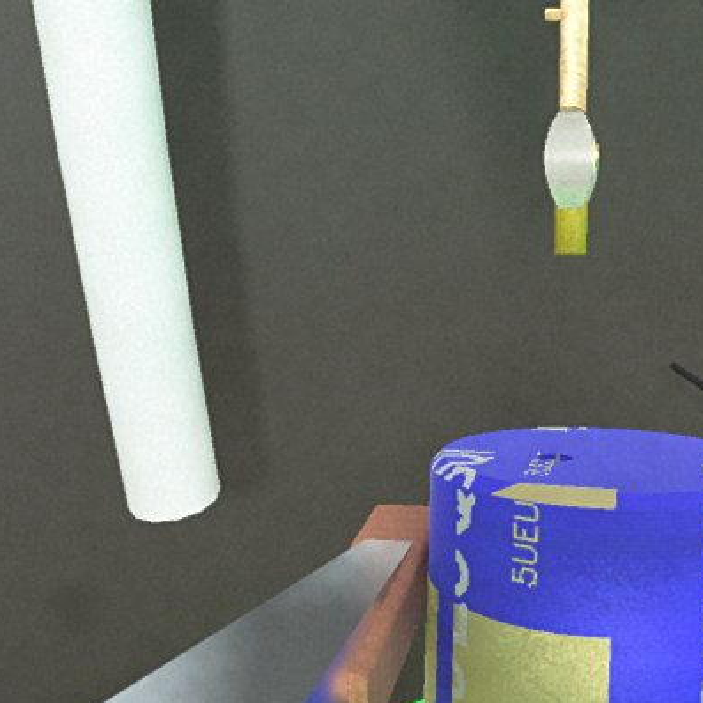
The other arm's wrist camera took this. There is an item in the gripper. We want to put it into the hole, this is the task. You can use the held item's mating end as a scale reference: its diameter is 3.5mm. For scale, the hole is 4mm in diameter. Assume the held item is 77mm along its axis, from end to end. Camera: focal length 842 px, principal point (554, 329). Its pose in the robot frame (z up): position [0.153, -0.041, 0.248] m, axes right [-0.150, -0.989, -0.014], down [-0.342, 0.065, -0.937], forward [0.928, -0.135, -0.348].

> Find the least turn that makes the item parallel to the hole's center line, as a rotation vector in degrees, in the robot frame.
[2, 2, 0]
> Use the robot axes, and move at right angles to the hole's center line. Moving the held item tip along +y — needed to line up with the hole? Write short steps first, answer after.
Move right ≈ -0.9 mm, along [-0.17, -0.98, -0.04]
Move to the far side ≈ -1.8 mm, along [0.94, -0.15, -0.30]
y: -0.9 × -0.98 + -1.8 × -0.15 = 1.2 mm
Answer: yes
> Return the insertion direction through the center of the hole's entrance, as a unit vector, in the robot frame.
[-0.29, 0.09, -0.95]
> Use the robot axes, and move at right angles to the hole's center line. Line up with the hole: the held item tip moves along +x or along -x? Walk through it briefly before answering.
Move right ≈ -0.9 mm, along [-0.17, -0.98, -0.04]
Move to the far side ≈ -1.8 mm, along [0.94, -0.15, -0.30]
x: -0.9 × -0.17 + -1.8 × 0.94 = -1.5 mm
Answer: -x
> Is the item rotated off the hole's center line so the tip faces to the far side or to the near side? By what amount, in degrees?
far side, 3°
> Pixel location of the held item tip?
(570, 254)
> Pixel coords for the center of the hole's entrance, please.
(555, 457)
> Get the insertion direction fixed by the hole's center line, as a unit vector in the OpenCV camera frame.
[-0.04, 1.00, 0.05]
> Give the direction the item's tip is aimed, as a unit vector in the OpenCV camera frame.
[-0.01, 1.00, 0.09]
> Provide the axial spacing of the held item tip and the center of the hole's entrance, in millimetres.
22.7 mm
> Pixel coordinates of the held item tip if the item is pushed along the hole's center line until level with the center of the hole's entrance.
(563, 454)
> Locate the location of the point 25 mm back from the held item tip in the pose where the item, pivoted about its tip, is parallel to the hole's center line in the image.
(578, 28)
